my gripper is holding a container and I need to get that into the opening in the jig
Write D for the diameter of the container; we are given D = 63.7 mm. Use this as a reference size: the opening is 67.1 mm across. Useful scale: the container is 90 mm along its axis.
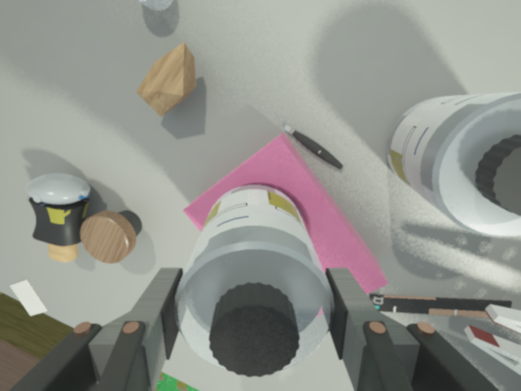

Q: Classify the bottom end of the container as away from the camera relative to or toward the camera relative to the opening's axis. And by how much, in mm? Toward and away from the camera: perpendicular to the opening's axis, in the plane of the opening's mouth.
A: 6 mm toward

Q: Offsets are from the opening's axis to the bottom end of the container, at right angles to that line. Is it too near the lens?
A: Yes

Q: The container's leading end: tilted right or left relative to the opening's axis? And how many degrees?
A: 10° left

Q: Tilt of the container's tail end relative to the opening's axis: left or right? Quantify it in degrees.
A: 10° right

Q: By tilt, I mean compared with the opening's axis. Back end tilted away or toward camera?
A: toward

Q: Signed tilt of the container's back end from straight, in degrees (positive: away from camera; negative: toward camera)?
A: -4°

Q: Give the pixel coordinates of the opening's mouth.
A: (261, 229)

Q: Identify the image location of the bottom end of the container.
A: (254, 229)

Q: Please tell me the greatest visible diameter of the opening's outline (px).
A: 92

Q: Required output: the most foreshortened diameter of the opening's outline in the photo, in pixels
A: 82

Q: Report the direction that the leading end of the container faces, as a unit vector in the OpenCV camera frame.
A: [0.00, -0.29, 0.96]

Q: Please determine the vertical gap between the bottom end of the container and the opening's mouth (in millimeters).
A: 15

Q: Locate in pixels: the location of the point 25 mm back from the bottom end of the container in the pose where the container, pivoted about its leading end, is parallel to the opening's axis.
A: (246, 248)
